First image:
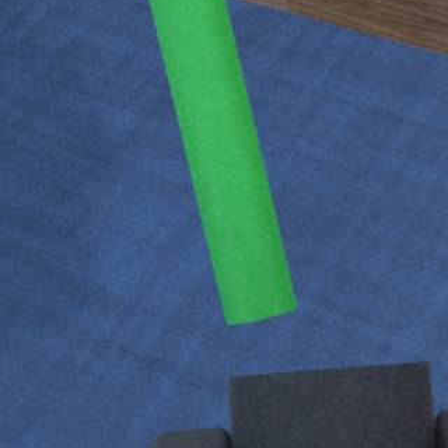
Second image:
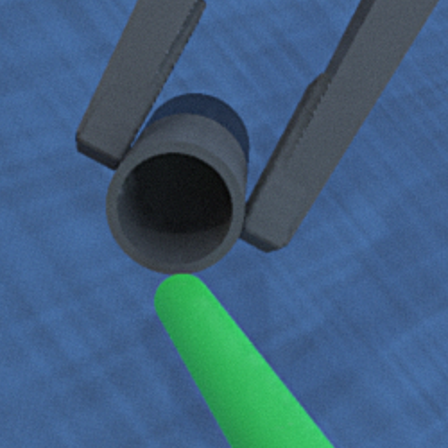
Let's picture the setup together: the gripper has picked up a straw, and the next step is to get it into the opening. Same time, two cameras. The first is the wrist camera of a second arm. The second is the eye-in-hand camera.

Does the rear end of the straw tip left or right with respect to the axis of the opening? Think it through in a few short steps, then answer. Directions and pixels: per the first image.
Leading end at (262, 315)
30 mm back along its center line: (206, 80)
If it were straight, that would be at (246, 83)
The difference has a component of 37.9 px left
At about 7.94 px/mm, that's 37.9 / 7.94 = 4.8 mm
Its rear end leans asin(4.8 / 30) = 9° that way, so its leading end points right
So: left

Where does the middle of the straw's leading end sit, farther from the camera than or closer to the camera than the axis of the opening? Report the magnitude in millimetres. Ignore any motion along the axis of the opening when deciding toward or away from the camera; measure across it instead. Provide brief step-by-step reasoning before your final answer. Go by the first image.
The first image: leading end at (262, 315), opening at (328, 368)
The second image: leading end at (182, 301), opening at (175, 209)
Let g be the gap along the axis, d the offset away from the first image's camera, and s the offset to the right in the first image
s ≈ -7.4 mm
In the first image it looks 7.3 mm out along the axis: 1.0 g = 7.3
In the second image it looks 13.9 mm out along the axis: 0.23 g + 0.96 d - 0.14 s = 13.9
Solving: g = 7.3 mm, d = 11.7 mm
So: 11.7 mm farther

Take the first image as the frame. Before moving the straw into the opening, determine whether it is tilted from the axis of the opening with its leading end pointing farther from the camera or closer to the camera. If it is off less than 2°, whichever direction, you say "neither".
farther

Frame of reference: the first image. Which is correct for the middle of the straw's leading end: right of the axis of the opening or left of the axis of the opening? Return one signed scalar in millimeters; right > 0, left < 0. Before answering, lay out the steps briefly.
Leading end at (262, 315), opening at (328, 368)
Gap along the axis ≈ 7.3 mm
Pushed straight in, it lands at (266, 373)
Its miss has a component of 62.4 px left
Scale that way ≈ 8.42 px/mm
Offset = 62.4 / 8.42 = 7.4 mm
So: -7.4

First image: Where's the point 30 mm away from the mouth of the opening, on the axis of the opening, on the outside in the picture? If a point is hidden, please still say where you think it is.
(309, 110)

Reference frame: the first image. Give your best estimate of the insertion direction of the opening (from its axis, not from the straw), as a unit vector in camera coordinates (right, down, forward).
[0.07, 0.99, -0.11]

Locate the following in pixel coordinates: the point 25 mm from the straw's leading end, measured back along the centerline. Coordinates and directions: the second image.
(207, 339)

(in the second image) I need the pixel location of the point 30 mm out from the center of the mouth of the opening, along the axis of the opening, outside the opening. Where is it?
(159, 255)

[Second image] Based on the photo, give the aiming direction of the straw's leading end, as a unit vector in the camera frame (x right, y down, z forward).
[-0.31, -0.22, 0.92]

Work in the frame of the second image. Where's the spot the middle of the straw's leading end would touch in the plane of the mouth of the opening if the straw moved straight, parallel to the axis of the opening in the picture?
(185, 288)

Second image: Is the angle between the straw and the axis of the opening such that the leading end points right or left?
left
